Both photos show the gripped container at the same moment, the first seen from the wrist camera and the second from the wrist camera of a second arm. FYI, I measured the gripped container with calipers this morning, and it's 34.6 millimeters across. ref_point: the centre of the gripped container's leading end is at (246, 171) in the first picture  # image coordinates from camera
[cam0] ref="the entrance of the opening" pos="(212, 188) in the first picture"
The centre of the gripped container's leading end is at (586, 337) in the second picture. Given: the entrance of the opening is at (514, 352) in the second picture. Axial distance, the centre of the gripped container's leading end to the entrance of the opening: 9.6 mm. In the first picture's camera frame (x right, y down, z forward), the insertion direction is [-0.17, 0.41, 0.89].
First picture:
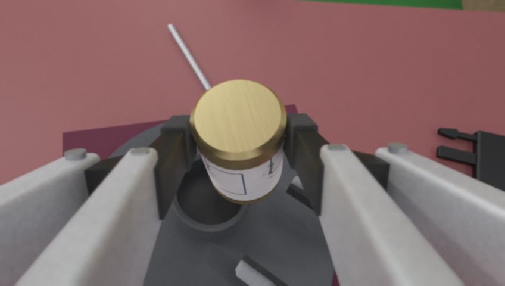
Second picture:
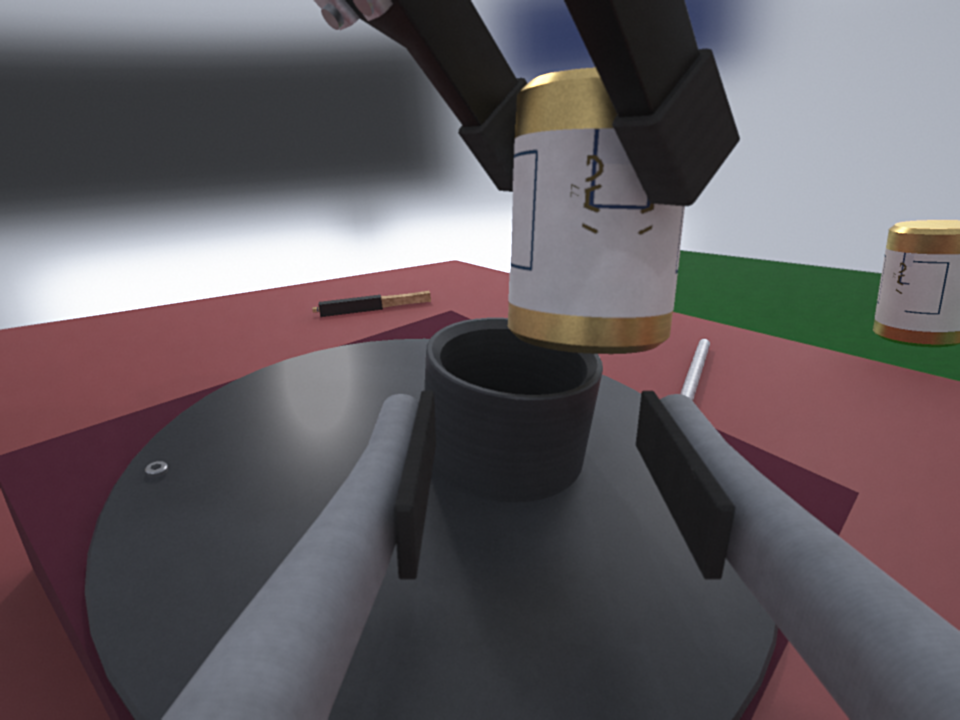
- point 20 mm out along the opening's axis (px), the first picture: (214, 175)
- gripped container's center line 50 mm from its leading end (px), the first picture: (237, 114)
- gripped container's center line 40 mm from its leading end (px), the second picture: (601, 143)
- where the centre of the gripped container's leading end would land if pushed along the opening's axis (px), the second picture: (579, 375)
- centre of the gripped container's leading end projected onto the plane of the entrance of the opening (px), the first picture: (243, 177)

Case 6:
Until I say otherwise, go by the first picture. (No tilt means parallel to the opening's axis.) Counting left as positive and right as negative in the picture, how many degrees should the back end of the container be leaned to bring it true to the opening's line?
-13°

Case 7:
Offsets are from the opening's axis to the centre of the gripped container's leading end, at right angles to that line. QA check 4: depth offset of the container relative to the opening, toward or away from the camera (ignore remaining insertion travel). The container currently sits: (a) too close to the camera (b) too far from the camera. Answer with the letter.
b

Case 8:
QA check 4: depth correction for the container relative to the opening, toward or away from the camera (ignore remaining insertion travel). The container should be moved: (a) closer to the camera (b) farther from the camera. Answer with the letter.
a

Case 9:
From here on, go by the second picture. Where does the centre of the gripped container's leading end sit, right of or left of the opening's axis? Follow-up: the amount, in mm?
right, 15.6 mm

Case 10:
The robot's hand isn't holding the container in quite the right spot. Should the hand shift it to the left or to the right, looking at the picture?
It should shift it to the left.

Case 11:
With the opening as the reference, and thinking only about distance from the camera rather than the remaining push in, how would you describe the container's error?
Closer to the camera than the target

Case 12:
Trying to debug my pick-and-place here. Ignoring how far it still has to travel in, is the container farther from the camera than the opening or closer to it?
Closer
